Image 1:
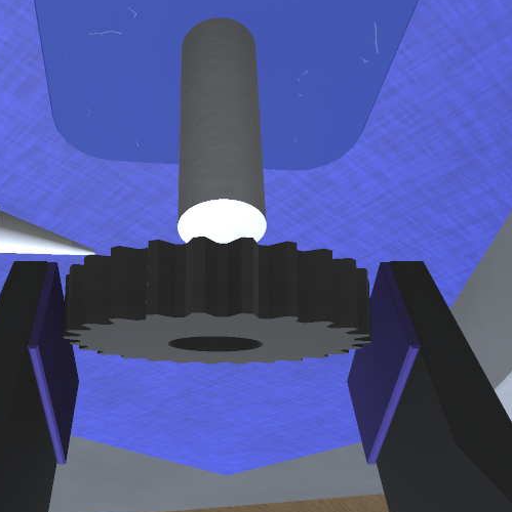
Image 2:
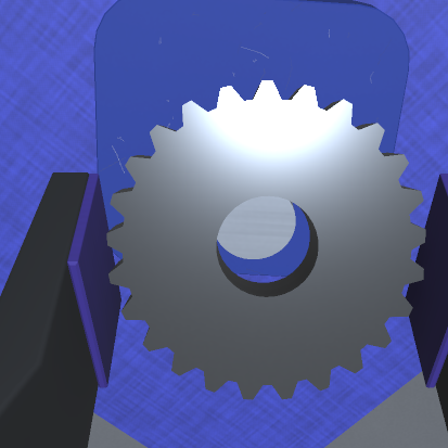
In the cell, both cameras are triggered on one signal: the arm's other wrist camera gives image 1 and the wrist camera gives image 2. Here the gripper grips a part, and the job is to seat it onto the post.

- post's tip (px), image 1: (221, 227)
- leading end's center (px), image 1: (215, 285)
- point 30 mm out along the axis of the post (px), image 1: (225, 418)
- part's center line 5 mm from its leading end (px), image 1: (215, 319)
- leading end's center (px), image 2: (263, 237)
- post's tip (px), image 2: (254, 222)
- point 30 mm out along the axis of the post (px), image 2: (264, 328)
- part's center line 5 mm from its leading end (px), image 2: (265, 242)
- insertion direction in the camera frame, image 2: [-0.01, -0.45, 0.89]
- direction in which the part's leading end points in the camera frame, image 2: [-0.02, -0.17, 0.99]
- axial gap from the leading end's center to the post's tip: 9.0 mm
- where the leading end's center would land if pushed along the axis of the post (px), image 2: (260, 212)
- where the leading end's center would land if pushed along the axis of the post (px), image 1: (215, 235)
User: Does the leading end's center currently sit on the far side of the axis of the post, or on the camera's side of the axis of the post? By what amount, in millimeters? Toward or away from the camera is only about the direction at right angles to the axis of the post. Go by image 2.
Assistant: camera's side, 1.6 mm
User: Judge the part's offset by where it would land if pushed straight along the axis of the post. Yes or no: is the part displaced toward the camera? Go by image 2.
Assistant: Yes
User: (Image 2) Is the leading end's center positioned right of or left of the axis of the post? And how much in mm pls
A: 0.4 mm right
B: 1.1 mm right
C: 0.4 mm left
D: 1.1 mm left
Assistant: B
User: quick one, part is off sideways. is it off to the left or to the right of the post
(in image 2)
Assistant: to the right
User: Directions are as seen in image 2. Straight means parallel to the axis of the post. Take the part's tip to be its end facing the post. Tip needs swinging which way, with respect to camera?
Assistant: Toward the camera.
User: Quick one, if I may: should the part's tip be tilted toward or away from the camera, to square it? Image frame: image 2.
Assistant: Toward
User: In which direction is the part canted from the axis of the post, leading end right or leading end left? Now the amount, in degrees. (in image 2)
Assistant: left, 2°
